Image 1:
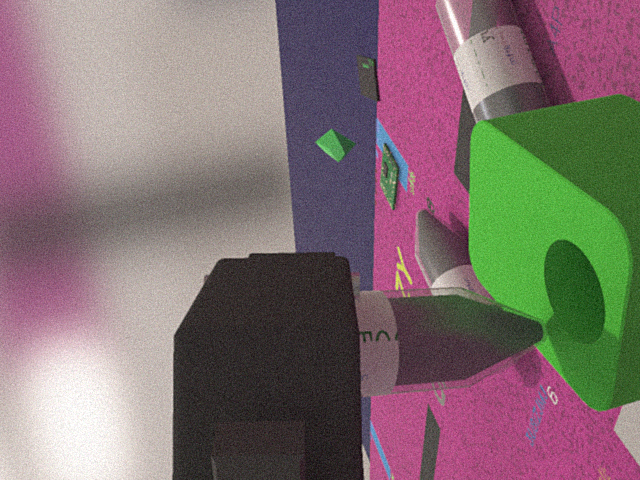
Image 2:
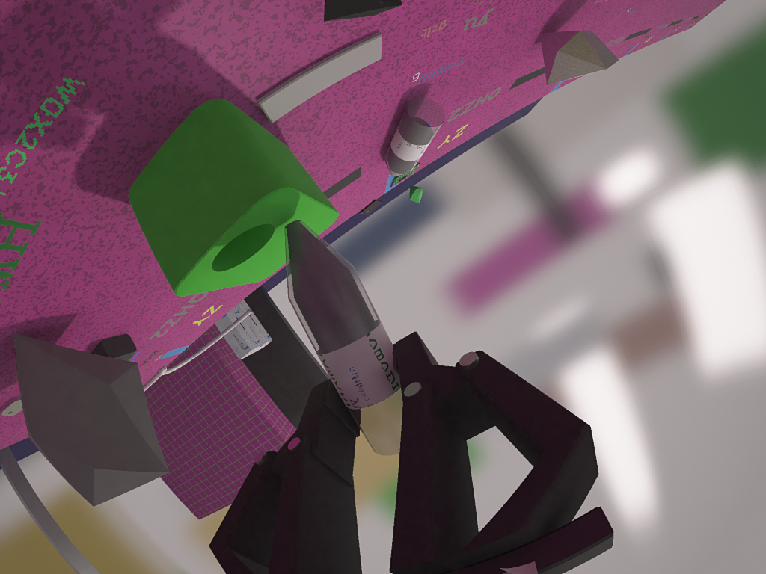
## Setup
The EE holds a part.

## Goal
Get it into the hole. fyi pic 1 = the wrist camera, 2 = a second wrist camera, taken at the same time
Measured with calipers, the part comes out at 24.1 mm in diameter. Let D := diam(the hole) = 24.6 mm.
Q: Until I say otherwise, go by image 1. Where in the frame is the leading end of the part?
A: (540, 331)

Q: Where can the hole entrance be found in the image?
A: (572, 291)

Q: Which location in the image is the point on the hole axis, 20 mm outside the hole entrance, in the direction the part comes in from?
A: (492, 312)

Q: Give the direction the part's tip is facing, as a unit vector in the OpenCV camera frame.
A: [0.96, -0.03, 0.26]

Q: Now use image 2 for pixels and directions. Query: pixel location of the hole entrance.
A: (243, 248)

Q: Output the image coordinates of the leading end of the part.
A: (292, 223)

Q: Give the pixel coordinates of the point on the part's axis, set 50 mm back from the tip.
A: (359, 357)

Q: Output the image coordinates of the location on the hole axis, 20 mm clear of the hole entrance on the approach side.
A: (277, 298)

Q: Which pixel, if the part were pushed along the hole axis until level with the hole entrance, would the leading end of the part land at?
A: (288, 218)

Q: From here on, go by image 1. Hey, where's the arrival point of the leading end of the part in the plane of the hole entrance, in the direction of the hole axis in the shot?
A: (549, 328)

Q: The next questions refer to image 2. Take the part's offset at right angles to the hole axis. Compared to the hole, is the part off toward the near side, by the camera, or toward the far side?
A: Toward the far side, 1.7 mm.

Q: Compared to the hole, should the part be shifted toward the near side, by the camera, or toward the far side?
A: Toward the near side, 1.7 mm.

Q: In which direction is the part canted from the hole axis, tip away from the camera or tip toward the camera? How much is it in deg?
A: Toward, 6°

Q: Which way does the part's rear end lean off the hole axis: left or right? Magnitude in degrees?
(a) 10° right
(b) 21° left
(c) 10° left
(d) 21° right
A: c

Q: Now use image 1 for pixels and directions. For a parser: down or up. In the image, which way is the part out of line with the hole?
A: down
